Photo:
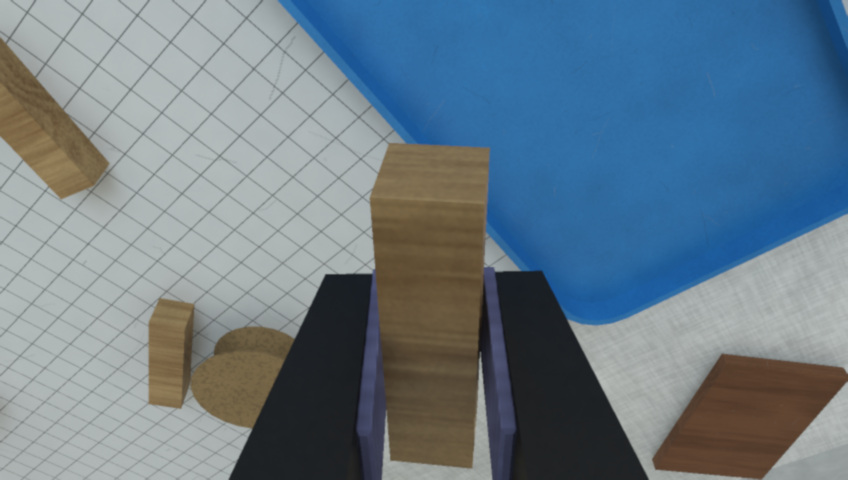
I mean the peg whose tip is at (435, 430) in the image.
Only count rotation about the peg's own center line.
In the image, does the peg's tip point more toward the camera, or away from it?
Away
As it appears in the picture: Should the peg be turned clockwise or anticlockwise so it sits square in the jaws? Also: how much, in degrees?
7° anticlockwise
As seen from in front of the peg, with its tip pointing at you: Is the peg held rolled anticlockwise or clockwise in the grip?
Anticlockwise
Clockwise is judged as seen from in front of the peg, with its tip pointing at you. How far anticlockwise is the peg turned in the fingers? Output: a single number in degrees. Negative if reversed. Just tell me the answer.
7
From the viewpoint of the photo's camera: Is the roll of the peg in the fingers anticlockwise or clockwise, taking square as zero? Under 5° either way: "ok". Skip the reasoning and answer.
Clockwise
